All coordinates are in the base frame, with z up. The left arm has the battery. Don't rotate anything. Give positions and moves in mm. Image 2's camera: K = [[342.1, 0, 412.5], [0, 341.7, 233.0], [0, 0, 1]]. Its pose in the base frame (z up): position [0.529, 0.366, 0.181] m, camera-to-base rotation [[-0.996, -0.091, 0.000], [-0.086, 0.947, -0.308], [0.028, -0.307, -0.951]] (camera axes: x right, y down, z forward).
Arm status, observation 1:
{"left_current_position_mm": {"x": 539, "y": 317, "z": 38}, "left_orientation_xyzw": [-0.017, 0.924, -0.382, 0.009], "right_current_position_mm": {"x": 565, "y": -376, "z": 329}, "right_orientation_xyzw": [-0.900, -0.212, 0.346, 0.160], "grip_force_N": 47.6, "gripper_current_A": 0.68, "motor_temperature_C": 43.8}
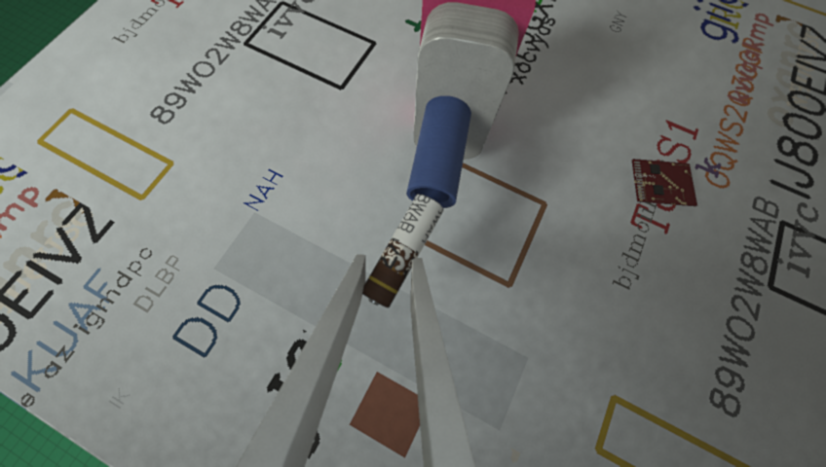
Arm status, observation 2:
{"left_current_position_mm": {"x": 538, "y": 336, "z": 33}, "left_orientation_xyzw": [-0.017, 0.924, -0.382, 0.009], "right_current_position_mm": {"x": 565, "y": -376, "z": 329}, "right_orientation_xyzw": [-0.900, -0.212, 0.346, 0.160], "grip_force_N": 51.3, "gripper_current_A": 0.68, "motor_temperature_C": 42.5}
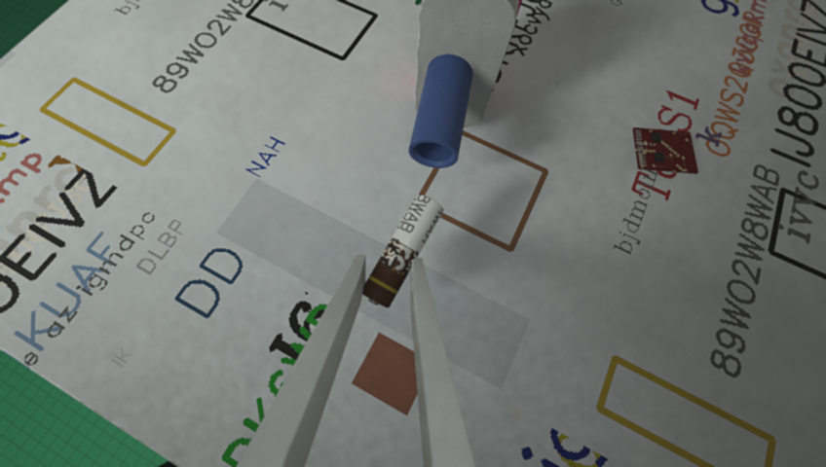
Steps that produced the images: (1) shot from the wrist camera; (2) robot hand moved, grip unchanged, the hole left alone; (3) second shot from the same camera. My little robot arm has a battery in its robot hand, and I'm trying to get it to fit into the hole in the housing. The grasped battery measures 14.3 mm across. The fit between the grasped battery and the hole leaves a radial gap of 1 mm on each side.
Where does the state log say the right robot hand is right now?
{"x": 565, "y": -376, "z": 329}

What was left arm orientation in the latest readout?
[-0.017, 0.924, -0.382, 0.009]
